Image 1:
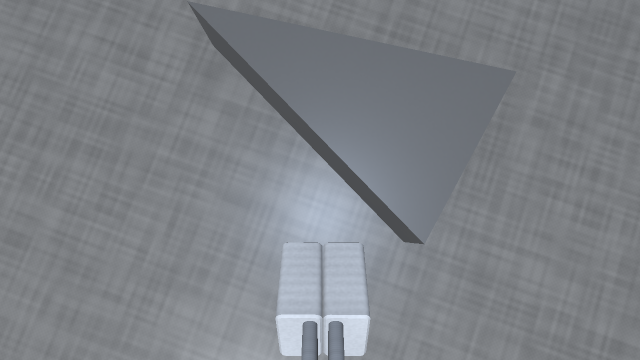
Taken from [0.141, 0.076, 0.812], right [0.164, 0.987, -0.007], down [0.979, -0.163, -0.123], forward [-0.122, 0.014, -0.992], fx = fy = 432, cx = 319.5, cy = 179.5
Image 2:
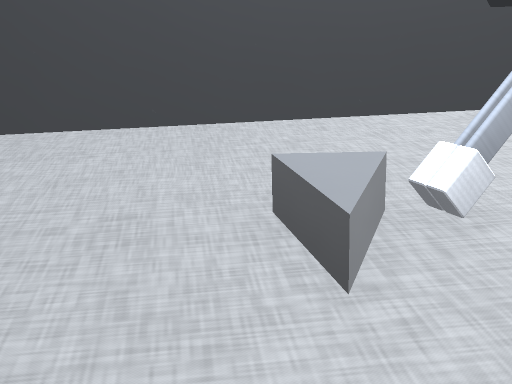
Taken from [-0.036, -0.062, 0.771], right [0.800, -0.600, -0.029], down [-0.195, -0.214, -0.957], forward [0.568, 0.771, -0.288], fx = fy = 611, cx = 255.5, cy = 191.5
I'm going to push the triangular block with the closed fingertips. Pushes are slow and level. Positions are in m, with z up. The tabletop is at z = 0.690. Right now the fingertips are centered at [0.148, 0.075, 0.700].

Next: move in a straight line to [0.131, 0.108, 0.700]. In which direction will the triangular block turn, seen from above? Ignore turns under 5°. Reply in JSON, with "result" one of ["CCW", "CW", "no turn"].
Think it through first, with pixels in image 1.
The push goes from [322, 263] to [435, 176].
In image 1, it goes mostly right.
The center of mass is at [368, 116].
The push's line passes below the center of mass.
Pushing right, below the center of mass, turns it counterclockwise.
Answer: {"result": "CCW"}

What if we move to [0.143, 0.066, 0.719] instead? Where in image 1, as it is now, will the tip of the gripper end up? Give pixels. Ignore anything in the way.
[279, 249]
